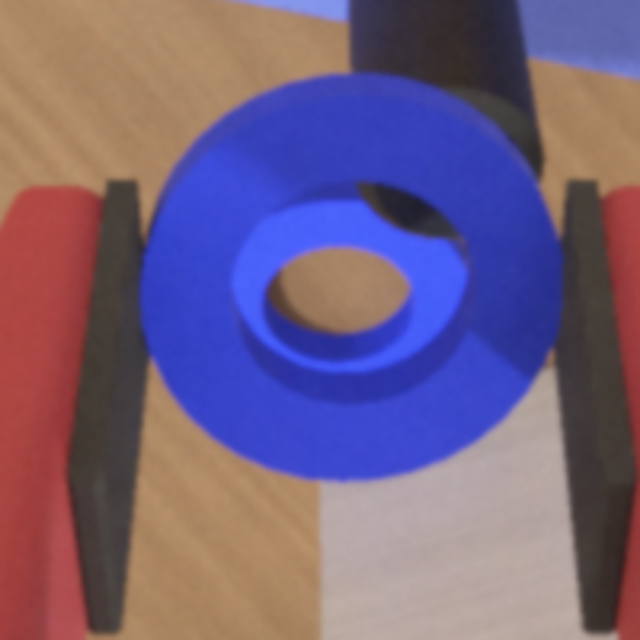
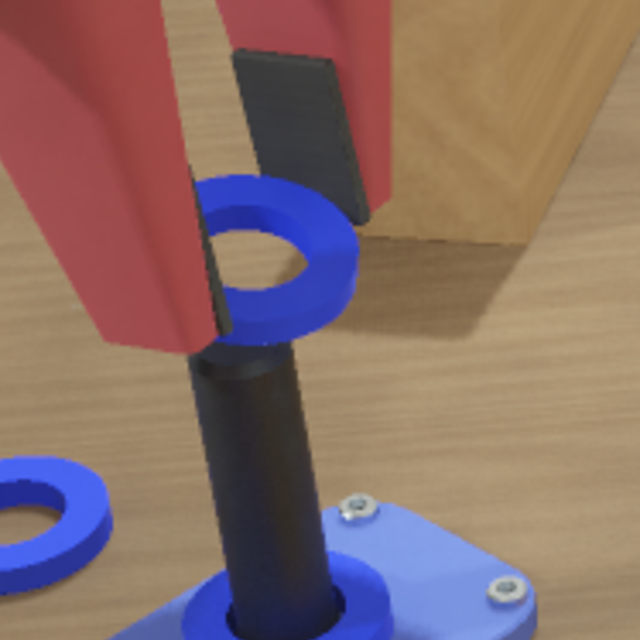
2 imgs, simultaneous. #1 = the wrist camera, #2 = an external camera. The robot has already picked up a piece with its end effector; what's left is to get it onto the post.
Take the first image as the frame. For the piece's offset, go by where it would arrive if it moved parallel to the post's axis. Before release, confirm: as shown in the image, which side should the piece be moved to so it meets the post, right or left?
Right
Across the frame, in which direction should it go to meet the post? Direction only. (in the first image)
right
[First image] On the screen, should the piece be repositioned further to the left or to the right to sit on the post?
It should be repositioned further to the right.
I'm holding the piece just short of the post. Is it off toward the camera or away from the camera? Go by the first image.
It's off away from the camera.
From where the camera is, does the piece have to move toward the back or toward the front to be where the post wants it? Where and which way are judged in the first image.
front
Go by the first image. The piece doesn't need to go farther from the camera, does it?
No, it doesn't.
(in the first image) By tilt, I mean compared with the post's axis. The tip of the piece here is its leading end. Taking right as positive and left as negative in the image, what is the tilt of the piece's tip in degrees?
-3.6°
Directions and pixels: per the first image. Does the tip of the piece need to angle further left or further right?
Further right
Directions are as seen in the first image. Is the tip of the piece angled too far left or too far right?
Too far left
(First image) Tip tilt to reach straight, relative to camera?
14.8° toward the camera.
